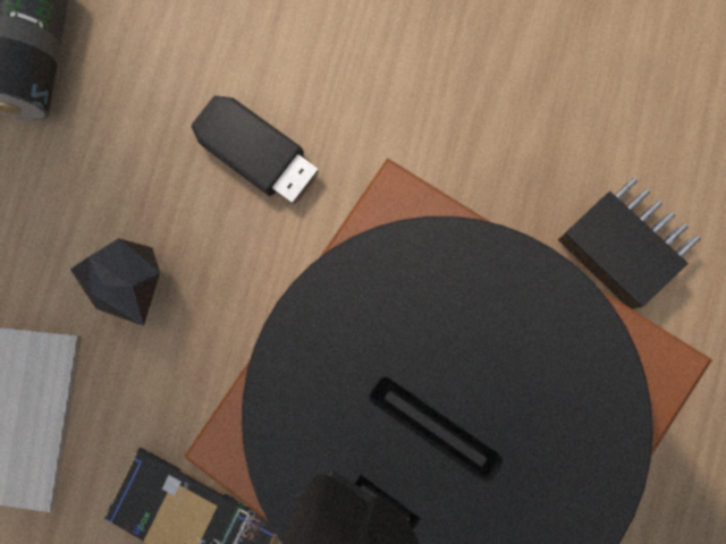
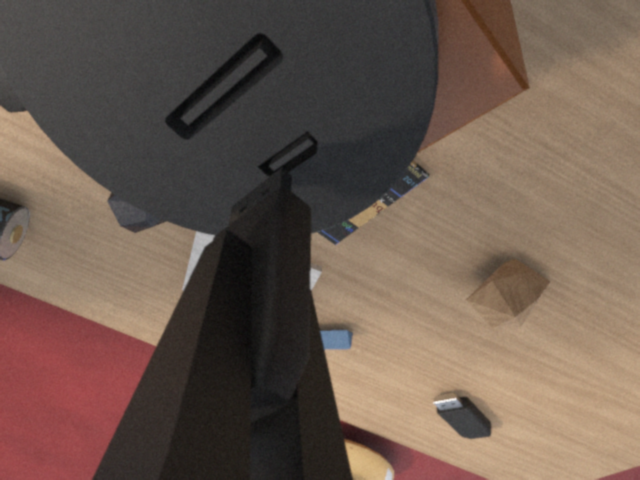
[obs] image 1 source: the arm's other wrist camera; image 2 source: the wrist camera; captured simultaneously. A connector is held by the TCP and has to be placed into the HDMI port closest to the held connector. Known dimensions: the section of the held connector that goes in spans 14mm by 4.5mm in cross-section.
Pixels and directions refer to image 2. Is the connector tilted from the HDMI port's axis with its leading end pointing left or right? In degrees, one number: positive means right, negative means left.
-8
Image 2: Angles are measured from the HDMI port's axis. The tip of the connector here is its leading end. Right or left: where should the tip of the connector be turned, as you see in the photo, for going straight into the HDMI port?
right
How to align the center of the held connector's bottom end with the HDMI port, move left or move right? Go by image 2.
right
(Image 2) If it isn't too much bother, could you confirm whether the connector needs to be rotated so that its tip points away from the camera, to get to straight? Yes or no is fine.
No
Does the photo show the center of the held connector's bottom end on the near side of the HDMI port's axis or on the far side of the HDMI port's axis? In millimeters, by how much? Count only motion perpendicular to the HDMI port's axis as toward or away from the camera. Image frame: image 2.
5 mm to the far side
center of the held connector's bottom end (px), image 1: (357, 499)
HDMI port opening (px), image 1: (383, 506)
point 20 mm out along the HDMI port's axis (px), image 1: (374, 536)
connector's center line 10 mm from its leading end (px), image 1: (354, 522)
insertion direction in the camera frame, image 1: [0.11, 0.13, 0.99]
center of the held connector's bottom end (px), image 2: (264, 193)
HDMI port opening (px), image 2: (289, 157)
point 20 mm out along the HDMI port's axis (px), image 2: (266, 228)
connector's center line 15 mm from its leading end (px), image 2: (258, 248)
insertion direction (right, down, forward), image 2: [0.16, -0.71, 0.69]
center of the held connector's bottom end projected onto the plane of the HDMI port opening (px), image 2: (272, 170)
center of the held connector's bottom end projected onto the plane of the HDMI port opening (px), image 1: (361, 491)
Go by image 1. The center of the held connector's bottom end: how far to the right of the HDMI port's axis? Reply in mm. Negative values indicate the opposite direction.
-4
